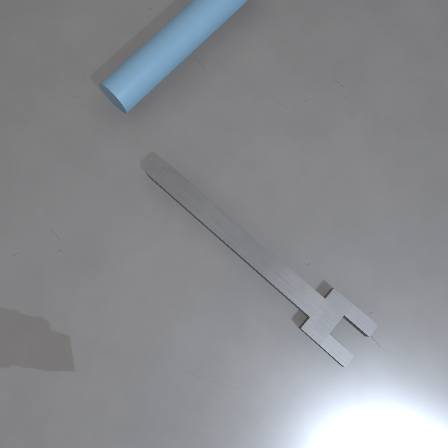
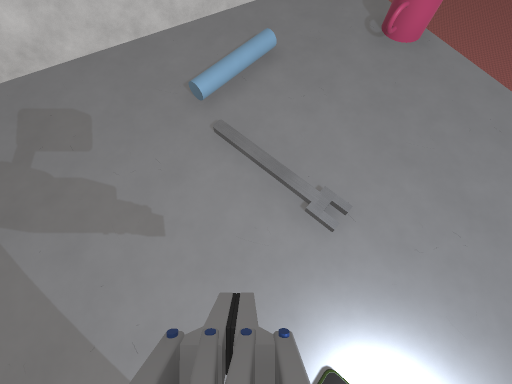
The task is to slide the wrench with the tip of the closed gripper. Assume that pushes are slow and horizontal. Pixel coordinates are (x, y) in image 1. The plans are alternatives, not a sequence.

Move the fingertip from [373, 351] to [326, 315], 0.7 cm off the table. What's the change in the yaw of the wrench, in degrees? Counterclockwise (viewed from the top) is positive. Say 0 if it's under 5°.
0

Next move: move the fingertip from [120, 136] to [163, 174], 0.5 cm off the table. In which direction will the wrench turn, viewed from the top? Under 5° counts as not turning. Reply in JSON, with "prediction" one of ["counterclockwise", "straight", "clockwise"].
{"prediction": "straight"}

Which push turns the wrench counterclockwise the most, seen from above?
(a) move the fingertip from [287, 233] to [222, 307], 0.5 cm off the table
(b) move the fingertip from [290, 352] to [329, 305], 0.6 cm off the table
(b)
